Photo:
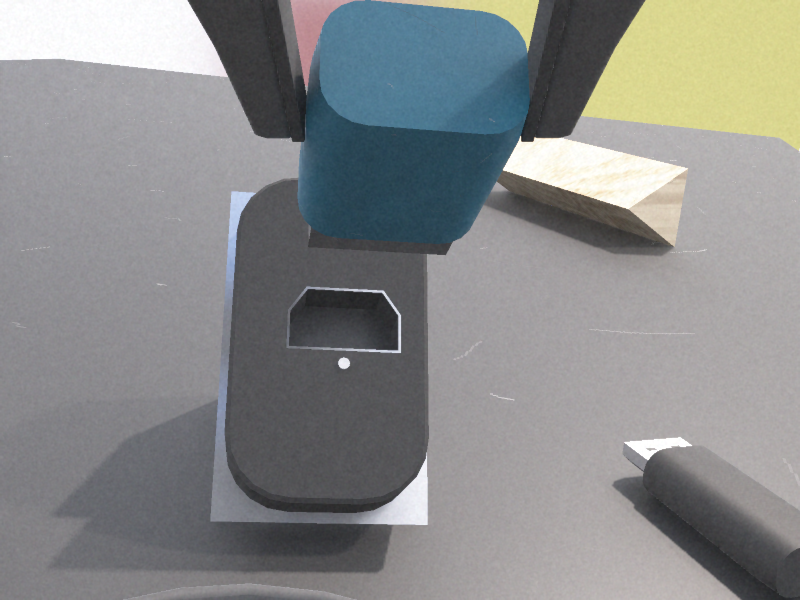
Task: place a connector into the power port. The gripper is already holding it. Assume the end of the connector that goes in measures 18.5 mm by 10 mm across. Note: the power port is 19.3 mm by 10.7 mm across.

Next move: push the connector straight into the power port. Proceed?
Yes. It's lined up and straight, so slide it straight in.
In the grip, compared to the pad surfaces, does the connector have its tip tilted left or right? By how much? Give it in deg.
Left, 9°
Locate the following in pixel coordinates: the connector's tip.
(377, 217)
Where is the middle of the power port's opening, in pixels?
(344, 319)
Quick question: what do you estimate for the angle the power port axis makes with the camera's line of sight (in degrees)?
19°
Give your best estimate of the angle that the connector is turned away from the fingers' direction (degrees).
9°
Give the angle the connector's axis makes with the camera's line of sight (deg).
25°
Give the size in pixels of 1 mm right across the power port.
5.6
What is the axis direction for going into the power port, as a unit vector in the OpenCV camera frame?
[-0.15, 0.33, 0.93]
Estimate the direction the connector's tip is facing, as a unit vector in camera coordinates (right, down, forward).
[-0.15, 0.33, 0.93]
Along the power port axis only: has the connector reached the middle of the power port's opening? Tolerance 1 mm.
No
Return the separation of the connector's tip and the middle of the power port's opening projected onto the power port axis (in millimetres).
43.7 mm
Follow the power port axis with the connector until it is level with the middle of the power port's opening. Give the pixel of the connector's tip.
(345, 318)
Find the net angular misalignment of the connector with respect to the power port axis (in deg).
0°
